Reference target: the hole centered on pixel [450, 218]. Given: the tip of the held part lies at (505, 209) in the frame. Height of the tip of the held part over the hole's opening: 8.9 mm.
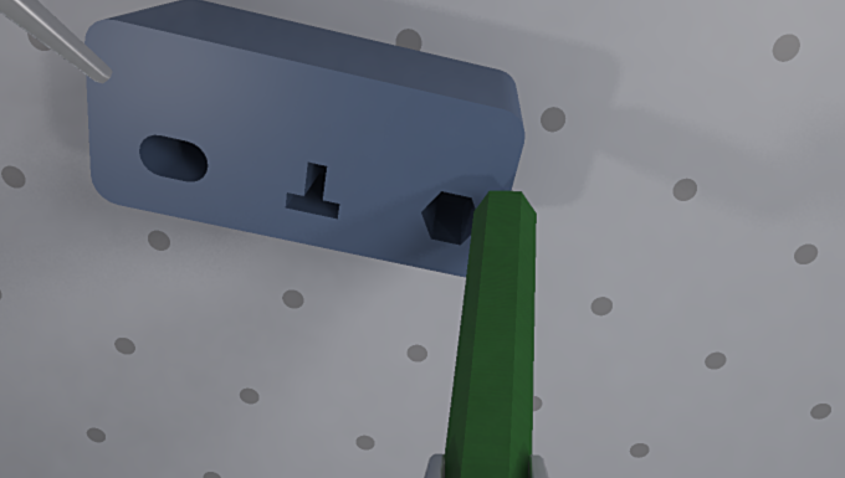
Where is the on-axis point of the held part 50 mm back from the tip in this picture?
(495, 350)
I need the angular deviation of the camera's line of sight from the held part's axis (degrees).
39°
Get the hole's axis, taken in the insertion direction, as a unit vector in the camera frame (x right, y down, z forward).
[0.03, -0.47, 0.88]
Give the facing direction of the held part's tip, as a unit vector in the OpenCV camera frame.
[0.09, -0.71, 0.70]
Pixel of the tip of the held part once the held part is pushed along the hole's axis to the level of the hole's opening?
(504, 198)
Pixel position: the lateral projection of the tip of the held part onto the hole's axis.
(449, 230)
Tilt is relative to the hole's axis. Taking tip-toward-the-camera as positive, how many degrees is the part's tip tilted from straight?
17 degrees
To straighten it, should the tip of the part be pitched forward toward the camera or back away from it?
The tip should be pitched back away from the camera.
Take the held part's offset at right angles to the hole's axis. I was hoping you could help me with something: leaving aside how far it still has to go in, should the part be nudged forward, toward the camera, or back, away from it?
back
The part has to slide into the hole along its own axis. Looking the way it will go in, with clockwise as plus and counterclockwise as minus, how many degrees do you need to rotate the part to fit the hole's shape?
+13°
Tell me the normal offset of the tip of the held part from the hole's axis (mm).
16.7 mm
